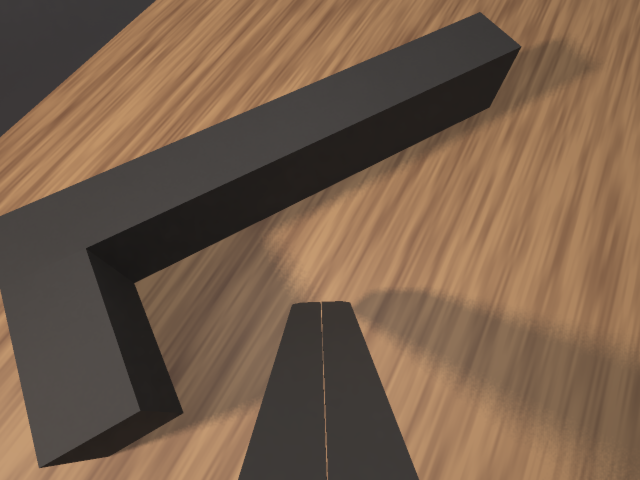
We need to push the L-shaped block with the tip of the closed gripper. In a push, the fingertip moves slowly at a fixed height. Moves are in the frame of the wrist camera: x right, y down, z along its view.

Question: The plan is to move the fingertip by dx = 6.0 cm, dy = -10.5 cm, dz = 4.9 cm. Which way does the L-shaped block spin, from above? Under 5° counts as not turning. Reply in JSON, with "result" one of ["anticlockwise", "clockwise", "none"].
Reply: {"result": "anticlockwise"}

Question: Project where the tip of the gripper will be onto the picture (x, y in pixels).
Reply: (474, 19)

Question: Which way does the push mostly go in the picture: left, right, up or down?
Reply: up

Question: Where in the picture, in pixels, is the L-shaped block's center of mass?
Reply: (256, 187)

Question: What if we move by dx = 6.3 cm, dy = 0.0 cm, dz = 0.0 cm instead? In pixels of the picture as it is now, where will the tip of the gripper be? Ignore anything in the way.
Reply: (562, 308)
